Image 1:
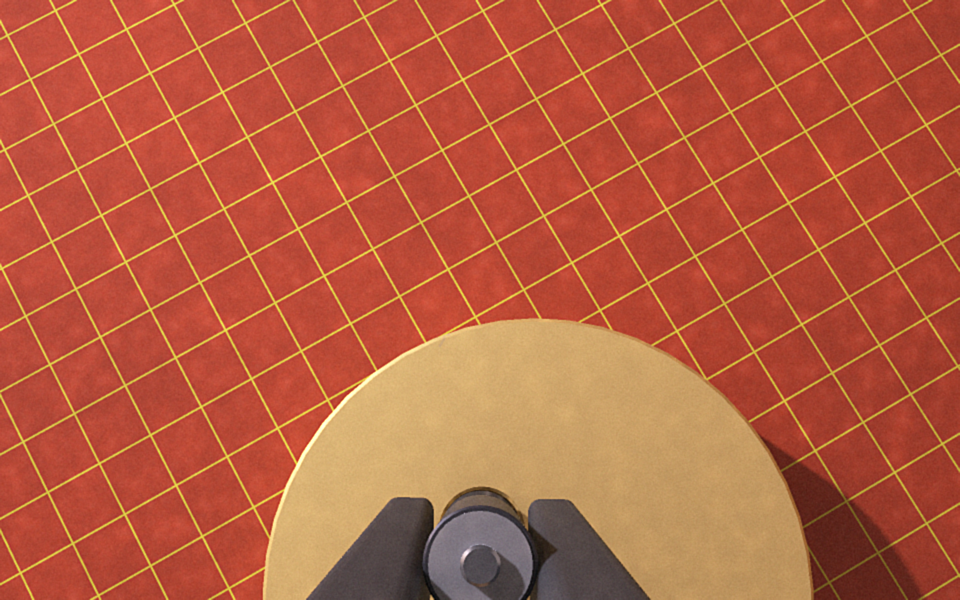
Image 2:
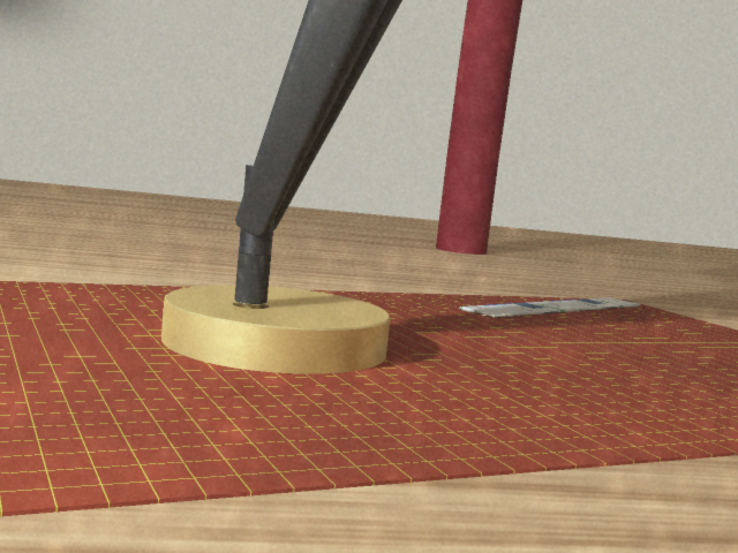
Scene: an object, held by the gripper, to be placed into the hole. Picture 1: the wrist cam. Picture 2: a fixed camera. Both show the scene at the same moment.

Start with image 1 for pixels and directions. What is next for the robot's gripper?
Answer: It's lined up and straight, so guide it straight in.
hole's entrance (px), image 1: [481, 530]
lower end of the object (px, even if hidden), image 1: [480, 530]
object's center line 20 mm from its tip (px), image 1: [480, 542]
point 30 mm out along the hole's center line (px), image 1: [481, 550]
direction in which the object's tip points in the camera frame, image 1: [0.00, 0.16, 0.99]
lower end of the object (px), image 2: [250, 301]
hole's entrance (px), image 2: [250, 305]
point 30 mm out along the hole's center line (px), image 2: [258, 213]
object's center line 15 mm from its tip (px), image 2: [254, 256]
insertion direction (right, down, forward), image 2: [-0.10, 0.99, 0.13]
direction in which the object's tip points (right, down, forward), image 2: [-0.10, 0.99, 0.13]
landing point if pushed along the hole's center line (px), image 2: [250, 305]
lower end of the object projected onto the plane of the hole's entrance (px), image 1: [480, 529]
